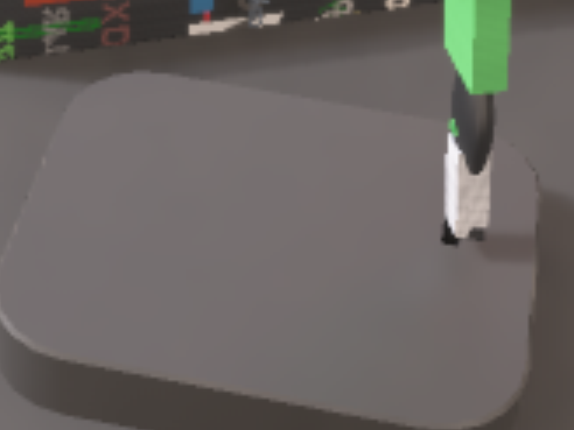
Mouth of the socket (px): [463, 232]
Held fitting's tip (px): [468, 225]
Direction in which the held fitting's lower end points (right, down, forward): [0.03, 0.86, 0.50]
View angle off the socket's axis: 46°
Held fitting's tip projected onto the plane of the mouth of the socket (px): [465, 242]
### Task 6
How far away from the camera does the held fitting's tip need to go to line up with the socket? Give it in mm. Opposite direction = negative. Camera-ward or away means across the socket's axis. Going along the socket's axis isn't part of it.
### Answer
+2
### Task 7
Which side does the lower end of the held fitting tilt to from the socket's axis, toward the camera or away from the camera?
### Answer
Toward
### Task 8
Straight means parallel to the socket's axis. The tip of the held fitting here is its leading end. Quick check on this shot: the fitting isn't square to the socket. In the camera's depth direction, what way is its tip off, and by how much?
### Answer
Toward the camera, 8°
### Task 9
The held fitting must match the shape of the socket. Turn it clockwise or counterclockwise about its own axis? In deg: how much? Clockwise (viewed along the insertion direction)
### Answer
Unclear from this view: somewhere between 33° clockwise and 2° clockwise. I'd look again from closer, or from another side.
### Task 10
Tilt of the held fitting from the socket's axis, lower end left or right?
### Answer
Right
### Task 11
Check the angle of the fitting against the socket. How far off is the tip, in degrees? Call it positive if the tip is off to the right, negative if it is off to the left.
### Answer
+8°
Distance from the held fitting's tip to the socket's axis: 2 mm
